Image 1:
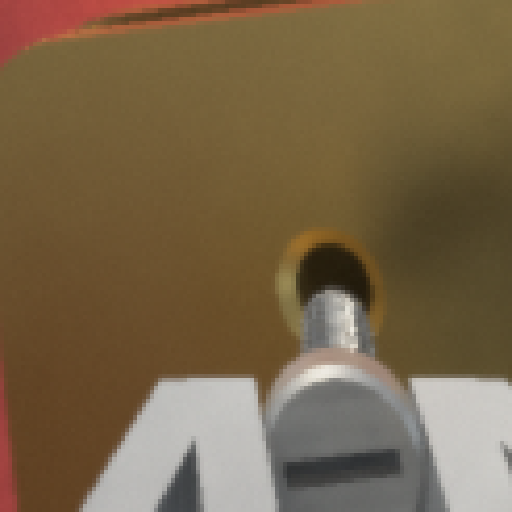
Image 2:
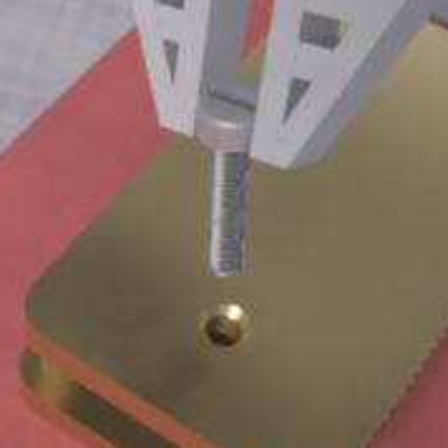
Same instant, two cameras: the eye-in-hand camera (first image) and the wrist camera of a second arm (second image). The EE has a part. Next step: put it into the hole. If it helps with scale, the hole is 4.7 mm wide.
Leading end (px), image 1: x=336, y=331
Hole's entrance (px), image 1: x=330, y=292
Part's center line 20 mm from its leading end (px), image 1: x=342, y=452
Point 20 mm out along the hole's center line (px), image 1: x=256, y=389
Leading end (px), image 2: x=225, y=264
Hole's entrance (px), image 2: x=225, y=326
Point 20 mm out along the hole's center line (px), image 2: x=263, y=217
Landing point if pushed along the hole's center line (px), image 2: x=208, y=317
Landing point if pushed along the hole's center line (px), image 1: x=368, y=285

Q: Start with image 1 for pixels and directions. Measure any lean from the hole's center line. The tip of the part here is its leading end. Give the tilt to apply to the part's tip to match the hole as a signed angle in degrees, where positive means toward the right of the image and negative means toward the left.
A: +11.5°

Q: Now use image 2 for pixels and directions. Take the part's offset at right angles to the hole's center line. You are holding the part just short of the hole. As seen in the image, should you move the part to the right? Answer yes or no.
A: Yes

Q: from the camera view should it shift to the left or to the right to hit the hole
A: to the right

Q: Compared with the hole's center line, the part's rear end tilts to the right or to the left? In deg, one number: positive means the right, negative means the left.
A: -10.5

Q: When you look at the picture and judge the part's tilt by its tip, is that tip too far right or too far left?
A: The tip is too far right.
